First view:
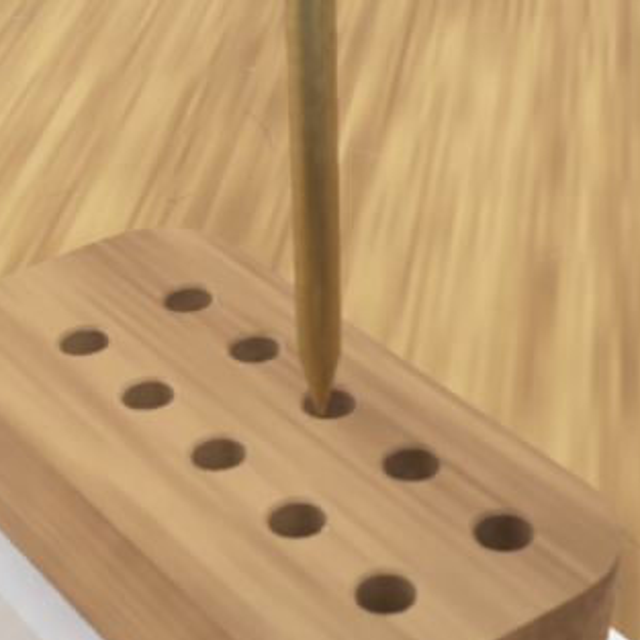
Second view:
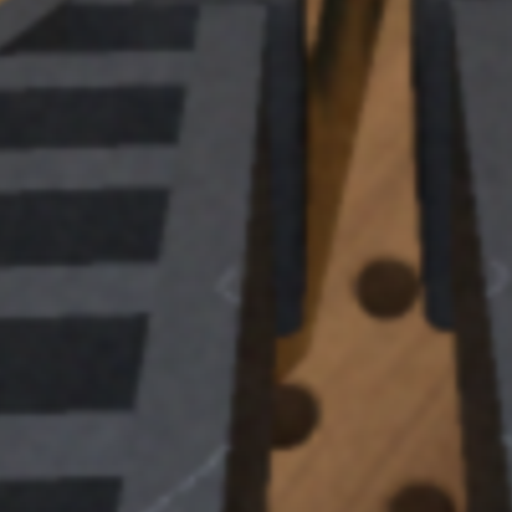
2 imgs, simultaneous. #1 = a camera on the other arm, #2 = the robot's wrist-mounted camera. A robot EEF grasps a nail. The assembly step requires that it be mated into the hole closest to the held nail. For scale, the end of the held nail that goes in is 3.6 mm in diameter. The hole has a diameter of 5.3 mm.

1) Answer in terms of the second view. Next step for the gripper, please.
Swing the nail's upper end 8° left, pivoting on its leading end. Move the nail 2.7 mm away from the camera. Then push it straight in.
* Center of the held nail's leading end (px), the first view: (320, 413)
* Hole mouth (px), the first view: (297, 517)
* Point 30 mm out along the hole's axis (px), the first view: (275, 192)
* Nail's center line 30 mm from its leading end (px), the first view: (310, 17)
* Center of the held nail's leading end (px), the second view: (277, 381)
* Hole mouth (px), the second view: (283, 414)
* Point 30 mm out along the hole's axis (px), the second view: (267, 212)
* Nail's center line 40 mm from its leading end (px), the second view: (342, 55)
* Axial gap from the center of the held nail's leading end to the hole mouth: 11.2 mm
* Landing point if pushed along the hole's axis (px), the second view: (282, 448)
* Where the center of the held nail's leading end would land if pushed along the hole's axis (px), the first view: (326, 521)

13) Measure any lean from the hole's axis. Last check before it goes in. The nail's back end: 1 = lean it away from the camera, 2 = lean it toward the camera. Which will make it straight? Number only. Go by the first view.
2

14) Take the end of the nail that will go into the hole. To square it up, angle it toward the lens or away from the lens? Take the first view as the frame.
Away from the lens

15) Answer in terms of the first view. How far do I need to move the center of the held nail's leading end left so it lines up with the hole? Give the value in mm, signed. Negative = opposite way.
2.5
